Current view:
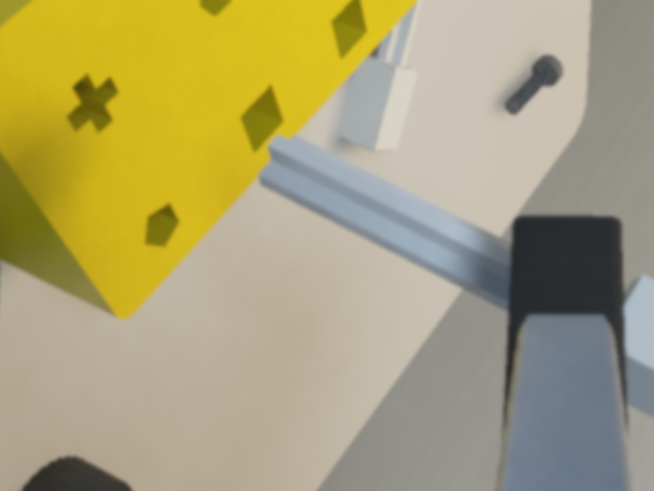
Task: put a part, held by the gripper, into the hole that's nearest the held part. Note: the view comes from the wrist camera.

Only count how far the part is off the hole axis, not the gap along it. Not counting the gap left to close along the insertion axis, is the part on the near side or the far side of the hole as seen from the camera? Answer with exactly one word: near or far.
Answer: far

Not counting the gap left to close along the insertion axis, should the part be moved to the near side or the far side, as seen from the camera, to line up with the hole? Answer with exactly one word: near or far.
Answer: near

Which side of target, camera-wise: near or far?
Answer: Far.

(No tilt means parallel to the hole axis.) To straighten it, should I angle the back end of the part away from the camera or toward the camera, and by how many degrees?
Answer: Toward the camera, 5.3 degrees

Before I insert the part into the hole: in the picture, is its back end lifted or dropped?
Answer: Dropped

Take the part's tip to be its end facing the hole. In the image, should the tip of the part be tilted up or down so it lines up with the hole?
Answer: down

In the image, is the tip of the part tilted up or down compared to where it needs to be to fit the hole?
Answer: up

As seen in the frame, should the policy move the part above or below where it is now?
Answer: Below
